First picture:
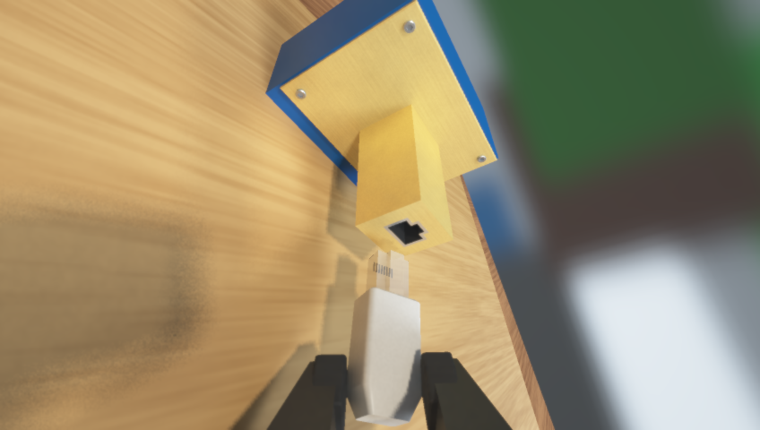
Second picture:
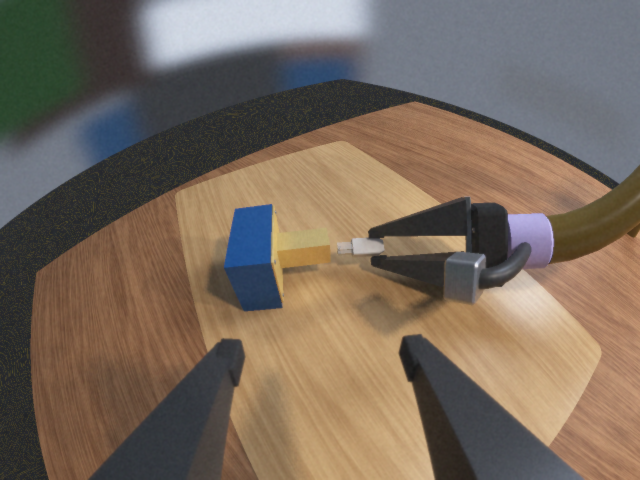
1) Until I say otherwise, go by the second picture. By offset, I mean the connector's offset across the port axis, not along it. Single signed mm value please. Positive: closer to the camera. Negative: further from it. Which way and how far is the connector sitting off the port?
-5

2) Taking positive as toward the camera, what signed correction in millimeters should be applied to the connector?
+5 mm

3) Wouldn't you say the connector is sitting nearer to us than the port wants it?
No

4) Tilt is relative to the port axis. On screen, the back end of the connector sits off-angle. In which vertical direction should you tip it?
Up

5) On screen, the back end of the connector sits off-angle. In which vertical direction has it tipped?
Down

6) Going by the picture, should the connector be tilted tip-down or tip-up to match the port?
tip-down

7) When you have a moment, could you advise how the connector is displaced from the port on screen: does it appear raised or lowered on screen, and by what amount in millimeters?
Lowered, 5 mm

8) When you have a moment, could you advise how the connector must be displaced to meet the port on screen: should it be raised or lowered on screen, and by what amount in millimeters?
Raised, 5 mm
